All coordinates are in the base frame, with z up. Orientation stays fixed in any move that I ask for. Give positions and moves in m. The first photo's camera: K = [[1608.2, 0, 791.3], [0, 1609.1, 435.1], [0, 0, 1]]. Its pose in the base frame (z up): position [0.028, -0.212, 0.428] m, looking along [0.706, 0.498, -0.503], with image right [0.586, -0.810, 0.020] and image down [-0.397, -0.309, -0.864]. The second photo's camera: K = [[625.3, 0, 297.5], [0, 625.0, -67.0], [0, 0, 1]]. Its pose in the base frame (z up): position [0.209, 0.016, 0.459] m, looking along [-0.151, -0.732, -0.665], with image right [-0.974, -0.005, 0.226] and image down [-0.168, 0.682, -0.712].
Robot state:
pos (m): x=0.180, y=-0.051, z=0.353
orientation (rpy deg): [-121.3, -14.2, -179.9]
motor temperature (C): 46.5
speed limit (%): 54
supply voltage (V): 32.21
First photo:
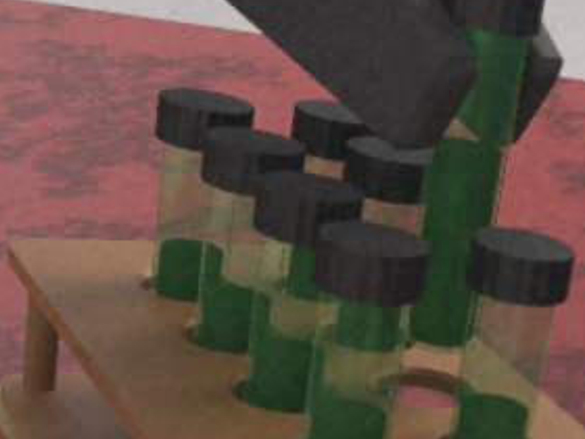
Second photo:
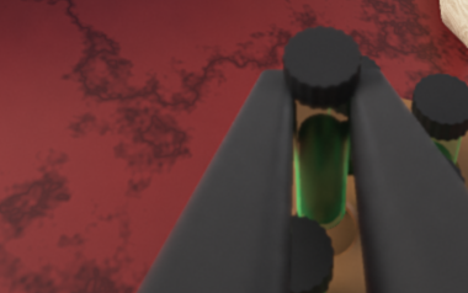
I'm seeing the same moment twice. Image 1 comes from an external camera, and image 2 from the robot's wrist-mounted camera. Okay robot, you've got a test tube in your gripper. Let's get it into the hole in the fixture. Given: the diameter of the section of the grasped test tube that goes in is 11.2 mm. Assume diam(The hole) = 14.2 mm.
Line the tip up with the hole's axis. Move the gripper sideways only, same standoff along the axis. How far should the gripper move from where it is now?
x=-0.001, y=0.000, z=0.000

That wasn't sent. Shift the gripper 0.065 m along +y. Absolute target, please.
x=0.180, y=0.014, z=0.353

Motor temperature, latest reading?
46.5 C
